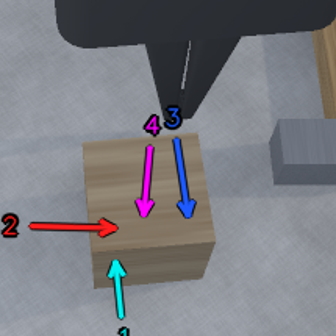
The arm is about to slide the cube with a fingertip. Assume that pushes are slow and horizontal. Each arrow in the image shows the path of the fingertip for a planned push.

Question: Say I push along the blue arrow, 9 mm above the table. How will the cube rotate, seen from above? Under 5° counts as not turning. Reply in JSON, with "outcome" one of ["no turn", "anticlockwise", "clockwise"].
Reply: {"outcome": "clockwise"}

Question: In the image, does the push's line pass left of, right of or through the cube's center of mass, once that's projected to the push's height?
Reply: Right of it

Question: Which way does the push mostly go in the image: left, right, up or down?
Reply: down

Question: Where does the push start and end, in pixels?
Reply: From (176, 140) to (188, 215)
